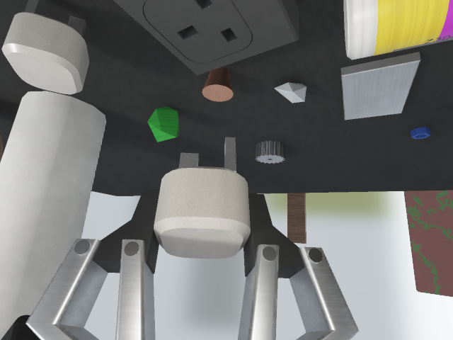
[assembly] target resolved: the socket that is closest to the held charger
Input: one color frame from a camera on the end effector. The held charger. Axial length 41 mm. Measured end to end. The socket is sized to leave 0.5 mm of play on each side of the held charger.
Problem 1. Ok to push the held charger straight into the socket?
Not yet. Swing the held charger's rear end 19.8° away from the viewer, pivoting on its leading end. Turn it 36.1° anticlockwise, as seen from its rear end. Move the held charger 9.3 mm to the left and 11.9 mm toward the viewer. Then slide it straight in.
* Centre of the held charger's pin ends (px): (206,155)
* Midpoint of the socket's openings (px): (200,27)
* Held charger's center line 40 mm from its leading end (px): (201,243)
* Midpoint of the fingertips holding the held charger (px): (203,201)
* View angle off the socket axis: 46.4°
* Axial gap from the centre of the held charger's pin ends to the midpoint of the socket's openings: 59.1 mm
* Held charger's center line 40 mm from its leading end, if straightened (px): (197,248)
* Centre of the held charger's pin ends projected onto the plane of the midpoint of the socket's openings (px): (216,47)
